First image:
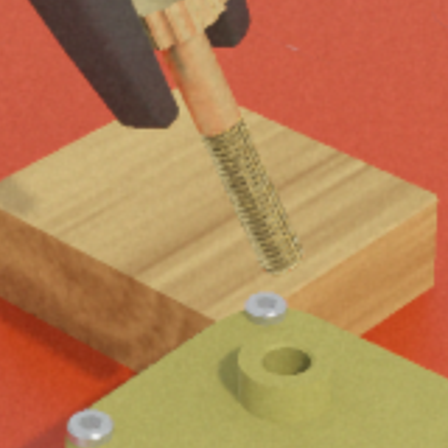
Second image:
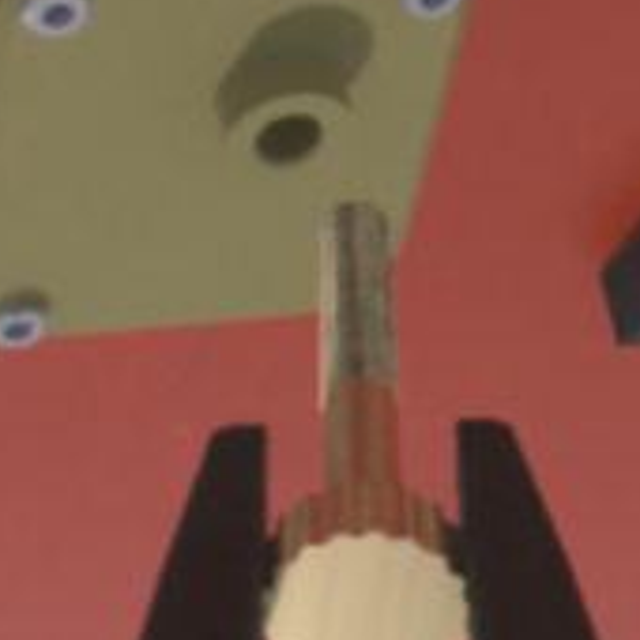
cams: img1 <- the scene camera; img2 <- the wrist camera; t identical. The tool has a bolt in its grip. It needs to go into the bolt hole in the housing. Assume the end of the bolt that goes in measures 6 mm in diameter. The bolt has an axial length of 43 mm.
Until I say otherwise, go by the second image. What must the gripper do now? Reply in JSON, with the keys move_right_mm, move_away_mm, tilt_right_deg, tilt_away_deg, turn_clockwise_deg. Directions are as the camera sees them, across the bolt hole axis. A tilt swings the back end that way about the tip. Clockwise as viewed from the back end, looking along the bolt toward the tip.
{"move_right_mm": -3.8, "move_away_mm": 2.0, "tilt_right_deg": 9, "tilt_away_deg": 19, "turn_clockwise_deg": 0}
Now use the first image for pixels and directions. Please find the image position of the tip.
(283, 261)
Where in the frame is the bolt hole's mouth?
(286, 358)
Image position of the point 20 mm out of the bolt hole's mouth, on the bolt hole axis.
(287, 229)
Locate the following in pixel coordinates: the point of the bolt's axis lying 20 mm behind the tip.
(226, 138)
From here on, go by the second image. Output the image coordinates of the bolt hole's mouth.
(290, 140)
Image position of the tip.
(356, 225)
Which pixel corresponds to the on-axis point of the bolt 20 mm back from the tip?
(360, 383)
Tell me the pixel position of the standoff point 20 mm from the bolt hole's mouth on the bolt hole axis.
(336, 326)
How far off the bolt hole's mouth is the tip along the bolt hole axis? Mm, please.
12 mm
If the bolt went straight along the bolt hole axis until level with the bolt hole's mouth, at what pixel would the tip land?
(326, 116)
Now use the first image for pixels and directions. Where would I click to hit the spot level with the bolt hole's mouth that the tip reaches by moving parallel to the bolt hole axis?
(282, 339)
